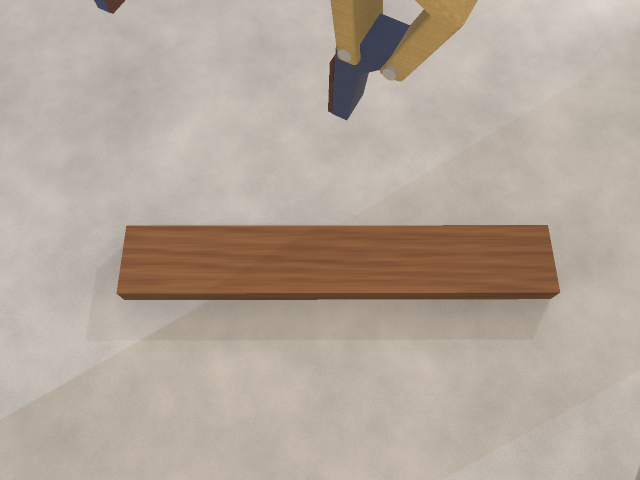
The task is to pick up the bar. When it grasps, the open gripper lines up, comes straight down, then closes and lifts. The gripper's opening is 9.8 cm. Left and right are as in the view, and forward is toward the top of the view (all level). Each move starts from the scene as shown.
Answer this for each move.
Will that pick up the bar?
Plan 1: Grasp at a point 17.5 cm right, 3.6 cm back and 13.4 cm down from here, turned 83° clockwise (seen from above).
No.
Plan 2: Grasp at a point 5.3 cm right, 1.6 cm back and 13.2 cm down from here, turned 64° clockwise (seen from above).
Yes.
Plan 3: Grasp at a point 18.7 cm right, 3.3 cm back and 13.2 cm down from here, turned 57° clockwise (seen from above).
No.
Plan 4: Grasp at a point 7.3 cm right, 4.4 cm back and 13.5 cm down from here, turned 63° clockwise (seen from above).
Yes.
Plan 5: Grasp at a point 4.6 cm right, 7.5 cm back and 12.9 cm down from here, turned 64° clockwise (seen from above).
No.
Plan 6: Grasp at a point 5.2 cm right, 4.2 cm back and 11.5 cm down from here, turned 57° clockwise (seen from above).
No.
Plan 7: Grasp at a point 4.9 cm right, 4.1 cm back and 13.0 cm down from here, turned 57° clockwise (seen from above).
Yes.
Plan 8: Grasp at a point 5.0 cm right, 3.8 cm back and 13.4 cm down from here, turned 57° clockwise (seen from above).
Yes.
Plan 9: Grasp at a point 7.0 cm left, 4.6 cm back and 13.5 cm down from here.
No.
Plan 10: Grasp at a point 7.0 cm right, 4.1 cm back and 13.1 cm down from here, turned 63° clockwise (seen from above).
Yes.
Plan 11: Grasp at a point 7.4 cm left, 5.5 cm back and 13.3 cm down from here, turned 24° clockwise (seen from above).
No.
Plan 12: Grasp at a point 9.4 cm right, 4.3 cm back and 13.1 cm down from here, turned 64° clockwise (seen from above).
Yes.
